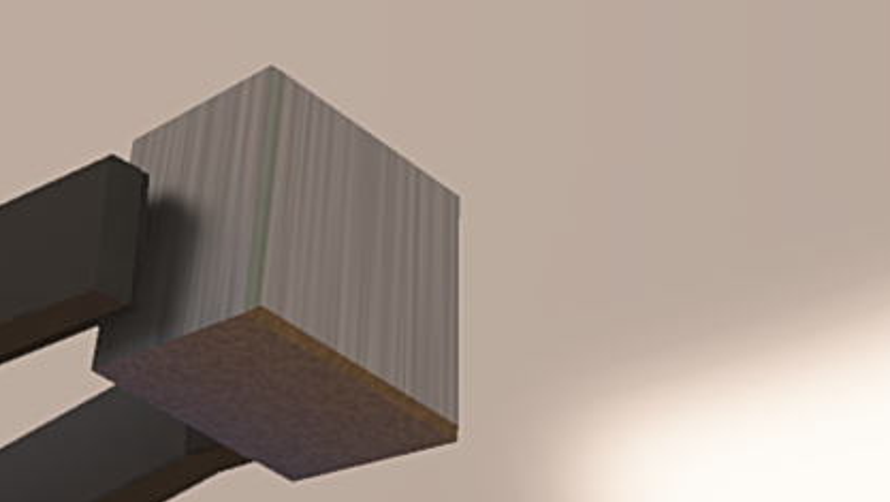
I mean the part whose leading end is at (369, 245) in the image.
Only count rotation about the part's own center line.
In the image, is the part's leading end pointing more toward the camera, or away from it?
toward
